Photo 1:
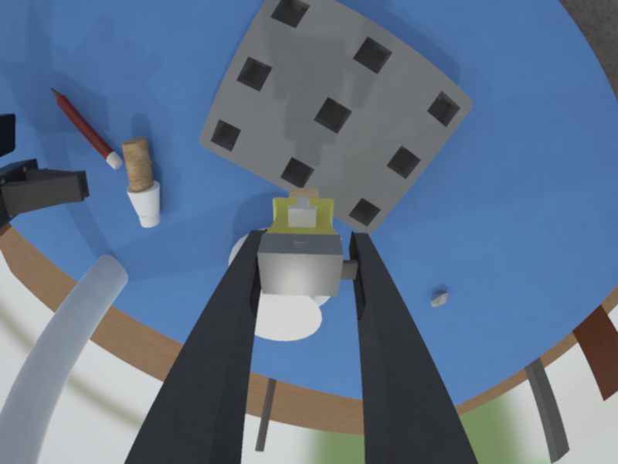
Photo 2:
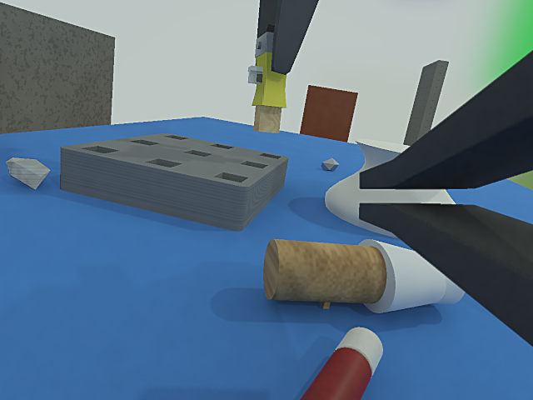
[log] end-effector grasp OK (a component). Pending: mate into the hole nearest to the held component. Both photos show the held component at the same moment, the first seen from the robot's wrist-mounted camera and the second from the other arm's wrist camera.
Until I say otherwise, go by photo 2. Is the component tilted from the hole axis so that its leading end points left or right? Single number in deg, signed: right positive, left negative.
4

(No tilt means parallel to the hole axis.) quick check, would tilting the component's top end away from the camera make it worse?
yes

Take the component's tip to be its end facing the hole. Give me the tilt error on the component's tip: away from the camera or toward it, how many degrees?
Toward the camera, 4°

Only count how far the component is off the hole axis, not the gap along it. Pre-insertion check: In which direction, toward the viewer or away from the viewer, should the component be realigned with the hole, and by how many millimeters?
Toward the viewer, 8.8 mm

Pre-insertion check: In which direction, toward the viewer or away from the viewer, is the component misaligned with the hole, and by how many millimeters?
Away from the viewer, 8.8 mm

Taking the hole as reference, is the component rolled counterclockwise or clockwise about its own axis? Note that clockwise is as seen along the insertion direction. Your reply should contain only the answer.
Counterclockwise

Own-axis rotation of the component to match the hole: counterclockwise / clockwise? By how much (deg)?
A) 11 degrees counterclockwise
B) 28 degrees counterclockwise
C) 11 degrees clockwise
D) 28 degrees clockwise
D

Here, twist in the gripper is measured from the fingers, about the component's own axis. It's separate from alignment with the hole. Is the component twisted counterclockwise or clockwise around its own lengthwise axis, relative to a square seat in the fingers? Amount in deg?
0 degrees

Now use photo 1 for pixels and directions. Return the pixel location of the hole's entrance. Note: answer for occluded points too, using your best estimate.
(297, 173)

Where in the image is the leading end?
(303, 199)

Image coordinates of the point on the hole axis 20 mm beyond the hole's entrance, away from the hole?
(292, 185)

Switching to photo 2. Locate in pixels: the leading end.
(266, 131)

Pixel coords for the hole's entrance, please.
(254, 164)

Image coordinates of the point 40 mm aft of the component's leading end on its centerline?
(271, 75)

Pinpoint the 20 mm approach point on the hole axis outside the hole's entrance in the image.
(258, 137)

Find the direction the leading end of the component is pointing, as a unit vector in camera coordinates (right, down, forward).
[-0.10, 0.97, 0.20]

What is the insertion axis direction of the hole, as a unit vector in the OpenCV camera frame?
[-0.16, 0.95, 0.27]

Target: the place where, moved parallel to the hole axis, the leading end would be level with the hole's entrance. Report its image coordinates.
(261, 163)

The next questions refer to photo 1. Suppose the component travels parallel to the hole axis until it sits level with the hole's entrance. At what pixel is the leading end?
(307, 183)

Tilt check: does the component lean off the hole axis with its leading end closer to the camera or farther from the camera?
Farther

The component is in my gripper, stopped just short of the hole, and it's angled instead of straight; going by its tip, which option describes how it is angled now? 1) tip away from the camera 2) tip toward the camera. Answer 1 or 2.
1

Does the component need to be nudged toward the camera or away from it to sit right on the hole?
Toward it

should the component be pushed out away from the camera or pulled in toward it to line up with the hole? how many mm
pulled in toward the camera, 4.8 mm
